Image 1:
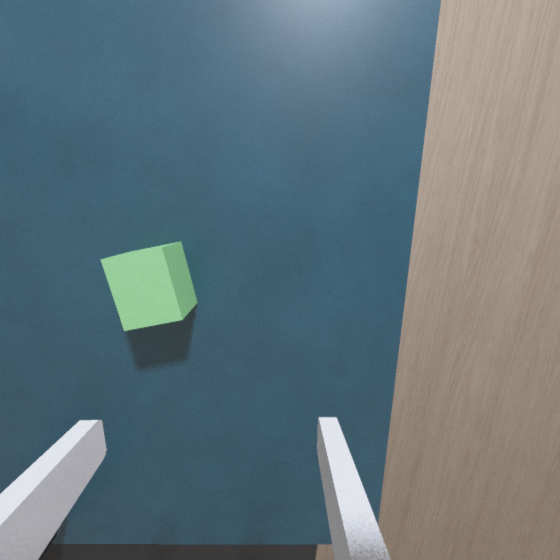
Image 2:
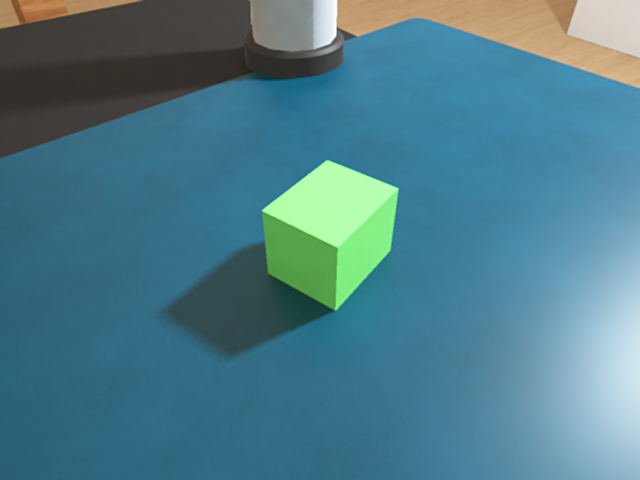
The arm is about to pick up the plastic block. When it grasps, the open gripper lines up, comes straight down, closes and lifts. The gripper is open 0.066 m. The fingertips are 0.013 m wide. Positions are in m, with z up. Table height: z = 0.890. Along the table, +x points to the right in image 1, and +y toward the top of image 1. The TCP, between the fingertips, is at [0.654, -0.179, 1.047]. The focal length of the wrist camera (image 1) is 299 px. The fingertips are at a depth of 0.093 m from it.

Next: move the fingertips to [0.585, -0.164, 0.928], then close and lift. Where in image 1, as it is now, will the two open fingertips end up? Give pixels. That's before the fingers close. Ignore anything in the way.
[98, 291] and [195, 290]

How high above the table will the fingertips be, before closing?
0.038 m

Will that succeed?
Yes.

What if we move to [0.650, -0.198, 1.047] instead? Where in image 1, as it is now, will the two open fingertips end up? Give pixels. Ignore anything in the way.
[100, 486] and [304, 483]

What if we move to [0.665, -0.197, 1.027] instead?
[167, 439] and [337, 437]
